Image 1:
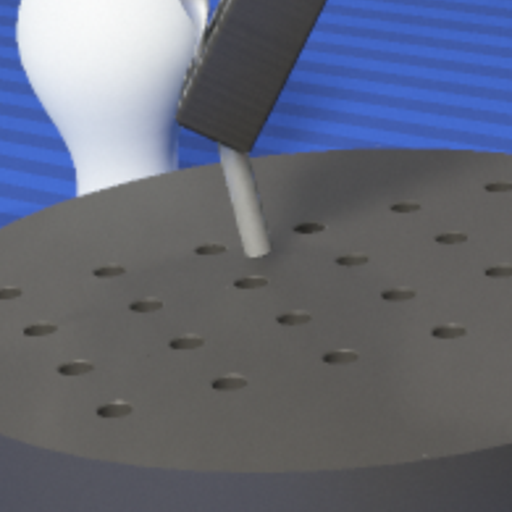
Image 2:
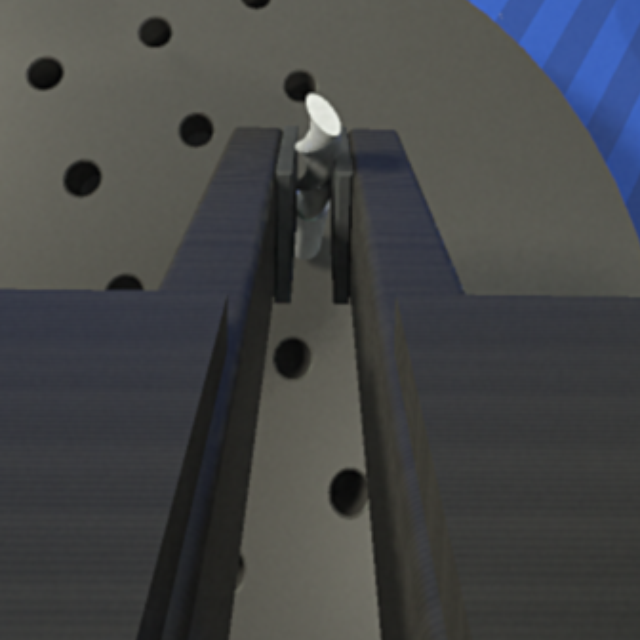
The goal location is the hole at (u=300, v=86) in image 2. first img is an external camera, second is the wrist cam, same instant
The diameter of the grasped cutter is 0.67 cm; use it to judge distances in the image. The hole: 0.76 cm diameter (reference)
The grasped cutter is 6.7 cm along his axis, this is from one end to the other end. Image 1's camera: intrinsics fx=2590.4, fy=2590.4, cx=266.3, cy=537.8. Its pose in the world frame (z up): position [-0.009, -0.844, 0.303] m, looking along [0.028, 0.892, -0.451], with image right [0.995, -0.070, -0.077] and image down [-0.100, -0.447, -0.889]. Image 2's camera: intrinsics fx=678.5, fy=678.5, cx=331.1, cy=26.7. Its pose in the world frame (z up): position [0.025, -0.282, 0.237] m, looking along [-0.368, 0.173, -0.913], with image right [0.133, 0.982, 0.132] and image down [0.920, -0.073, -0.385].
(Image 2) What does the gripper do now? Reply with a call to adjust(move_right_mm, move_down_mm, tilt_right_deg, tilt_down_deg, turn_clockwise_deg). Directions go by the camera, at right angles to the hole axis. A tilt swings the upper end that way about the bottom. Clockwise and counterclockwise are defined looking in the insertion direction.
adjust(-1.2, -36.0, 3, 9, 0)

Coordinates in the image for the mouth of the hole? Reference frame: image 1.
(109, 270)

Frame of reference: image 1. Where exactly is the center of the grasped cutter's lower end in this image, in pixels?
(259, 253)

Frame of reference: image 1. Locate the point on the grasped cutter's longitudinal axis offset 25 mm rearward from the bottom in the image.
(234, 156)

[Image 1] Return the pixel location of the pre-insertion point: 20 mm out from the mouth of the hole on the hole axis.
(100, 190)

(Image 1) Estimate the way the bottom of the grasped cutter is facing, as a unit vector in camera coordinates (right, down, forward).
[0.23, 0.84, 0.49]

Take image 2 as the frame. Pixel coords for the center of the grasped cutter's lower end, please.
(304, 244)

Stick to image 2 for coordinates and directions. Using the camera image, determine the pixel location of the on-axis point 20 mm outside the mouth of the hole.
(309, 57)

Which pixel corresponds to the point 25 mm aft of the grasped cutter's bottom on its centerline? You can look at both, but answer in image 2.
(309, 210)

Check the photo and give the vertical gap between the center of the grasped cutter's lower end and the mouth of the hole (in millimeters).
2 mm

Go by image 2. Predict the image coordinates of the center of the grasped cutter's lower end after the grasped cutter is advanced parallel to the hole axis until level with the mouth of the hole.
(303, 245)

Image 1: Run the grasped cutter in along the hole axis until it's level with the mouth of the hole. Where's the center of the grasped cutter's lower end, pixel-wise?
(260, 261)
